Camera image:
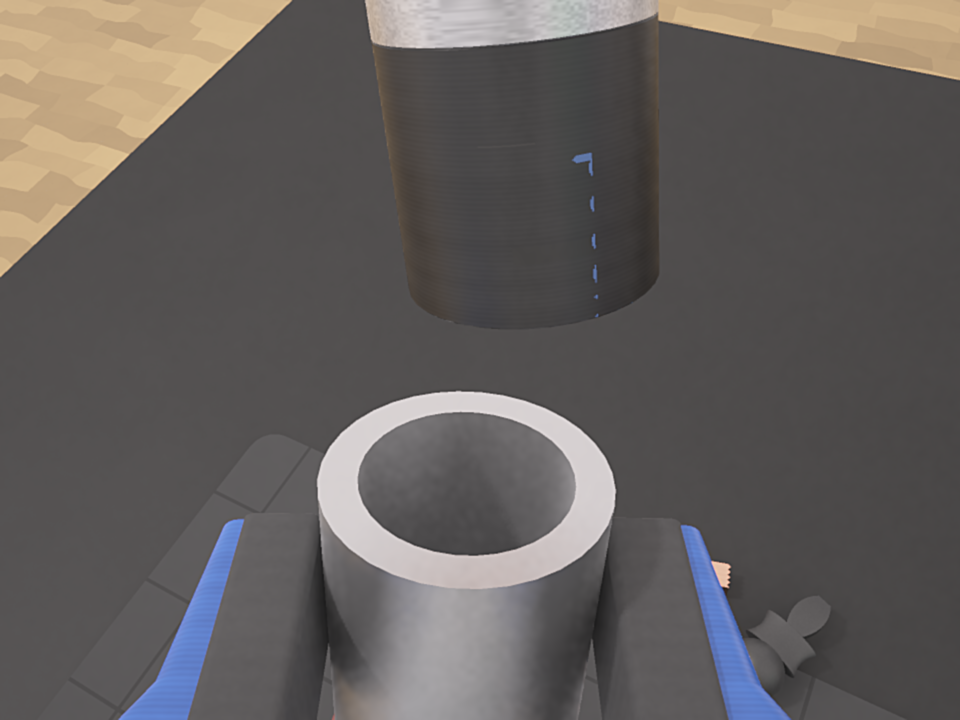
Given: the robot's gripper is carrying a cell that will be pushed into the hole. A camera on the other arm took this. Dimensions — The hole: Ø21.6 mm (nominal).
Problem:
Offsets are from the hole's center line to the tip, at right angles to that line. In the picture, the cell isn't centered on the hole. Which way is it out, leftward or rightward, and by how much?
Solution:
Rightward, 4.8 mm
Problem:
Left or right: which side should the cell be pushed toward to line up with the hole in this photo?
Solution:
left
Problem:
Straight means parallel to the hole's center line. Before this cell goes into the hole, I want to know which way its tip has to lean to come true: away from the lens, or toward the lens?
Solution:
Away from the lens
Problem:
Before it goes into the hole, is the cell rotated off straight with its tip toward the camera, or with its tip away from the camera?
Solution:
It's rotated with its tip toward the camera.
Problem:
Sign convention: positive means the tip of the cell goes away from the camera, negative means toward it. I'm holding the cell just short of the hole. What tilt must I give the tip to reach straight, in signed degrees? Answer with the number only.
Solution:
4
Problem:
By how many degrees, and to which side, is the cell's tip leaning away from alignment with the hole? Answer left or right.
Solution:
9 degrees, right
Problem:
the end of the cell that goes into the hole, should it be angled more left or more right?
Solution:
left
